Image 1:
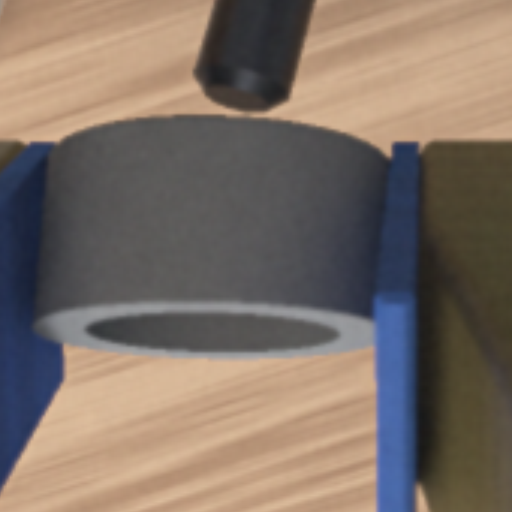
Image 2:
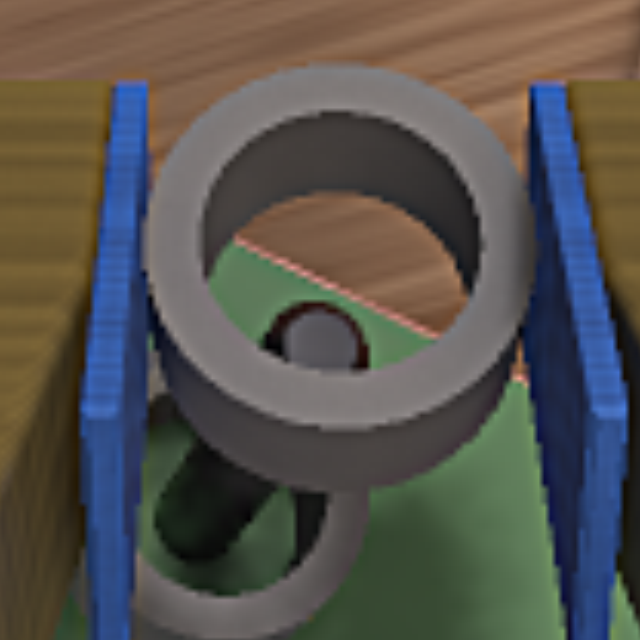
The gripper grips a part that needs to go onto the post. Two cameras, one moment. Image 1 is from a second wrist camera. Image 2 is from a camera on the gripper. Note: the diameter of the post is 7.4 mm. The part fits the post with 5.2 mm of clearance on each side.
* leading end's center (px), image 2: (336, 313)
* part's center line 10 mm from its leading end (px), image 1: (215, 299)
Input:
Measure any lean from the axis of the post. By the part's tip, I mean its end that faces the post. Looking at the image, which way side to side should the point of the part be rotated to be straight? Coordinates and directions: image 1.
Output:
Right
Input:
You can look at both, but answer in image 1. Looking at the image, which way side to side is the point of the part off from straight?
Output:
Left
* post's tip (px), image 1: (237, 100)
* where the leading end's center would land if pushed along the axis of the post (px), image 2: (320, 335)
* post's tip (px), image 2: (321, 346)
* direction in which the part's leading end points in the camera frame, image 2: [0.00, 0.55, 0.84]
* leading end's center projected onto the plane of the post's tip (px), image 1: (238, 103)
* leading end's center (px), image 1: (222, 161)
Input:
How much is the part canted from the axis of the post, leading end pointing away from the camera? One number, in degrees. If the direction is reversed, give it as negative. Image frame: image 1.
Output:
-1
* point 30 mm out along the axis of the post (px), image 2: (437, 185)
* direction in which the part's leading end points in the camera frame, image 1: [0.00, -0.92, 0.39]
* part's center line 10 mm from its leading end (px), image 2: (339, 253)
